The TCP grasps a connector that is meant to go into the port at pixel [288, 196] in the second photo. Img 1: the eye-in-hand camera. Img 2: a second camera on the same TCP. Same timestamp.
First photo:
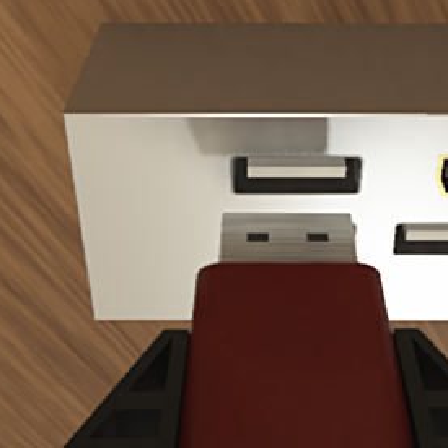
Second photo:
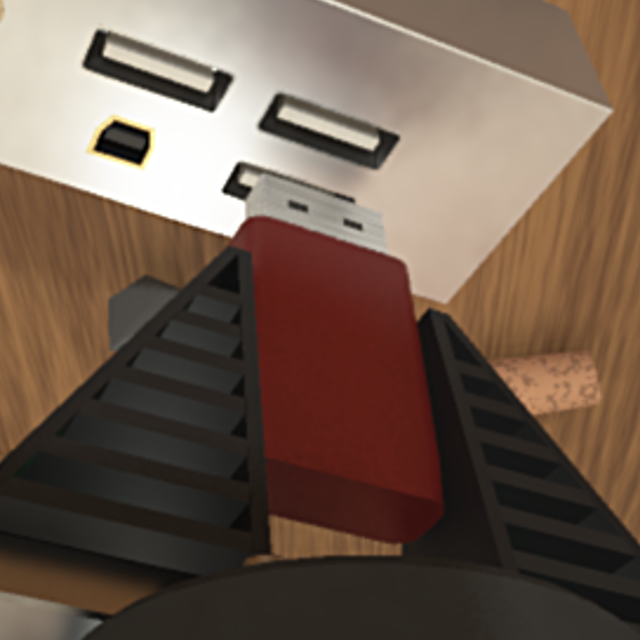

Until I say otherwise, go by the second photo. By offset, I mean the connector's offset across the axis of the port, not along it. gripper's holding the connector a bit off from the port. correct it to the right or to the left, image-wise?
to the left
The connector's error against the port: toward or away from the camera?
Toward
